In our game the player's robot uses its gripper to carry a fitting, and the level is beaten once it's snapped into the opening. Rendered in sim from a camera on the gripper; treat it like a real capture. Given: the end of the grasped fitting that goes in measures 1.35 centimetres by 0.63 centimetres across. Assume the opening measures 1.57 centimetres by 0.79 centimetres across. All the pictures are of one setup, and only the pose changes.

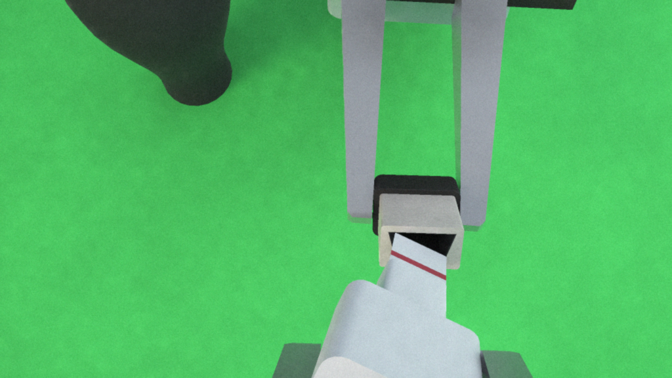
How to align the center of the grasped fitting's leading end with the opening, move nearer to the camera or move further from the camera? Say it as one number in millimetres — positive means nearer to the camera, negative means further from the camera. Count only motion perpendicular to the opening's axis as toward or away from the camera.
+1
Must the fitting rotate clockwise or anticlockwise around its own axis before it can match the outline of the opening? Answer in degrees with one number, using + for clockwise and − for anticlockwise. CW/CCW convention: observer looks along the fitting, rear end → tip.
-22
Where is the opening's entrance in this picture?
[420, 247]
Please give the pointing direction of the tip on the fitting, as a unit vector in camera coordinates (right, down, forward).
[0.18, -0.33, 0.93]

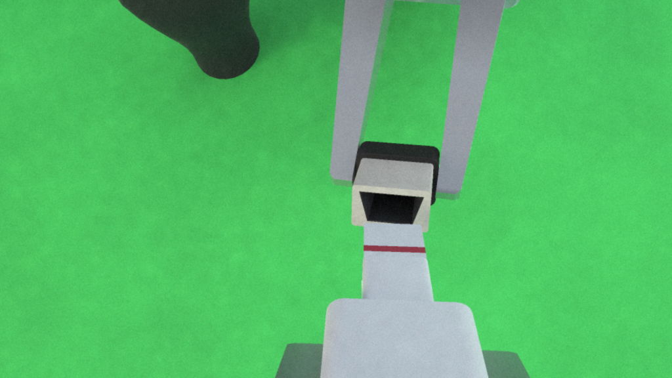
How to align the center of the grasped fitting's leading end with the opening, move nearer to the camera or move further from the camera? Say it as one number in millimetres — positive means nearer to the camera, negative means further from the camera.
+1
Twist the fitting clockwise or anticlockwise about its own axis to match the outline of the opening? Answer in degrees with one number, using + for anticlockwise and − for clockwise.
0
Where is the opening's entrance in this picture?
[390, 208]
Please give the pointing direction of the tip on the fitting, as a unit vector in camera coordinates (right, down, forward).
[0.04, -0.46, 0.89]
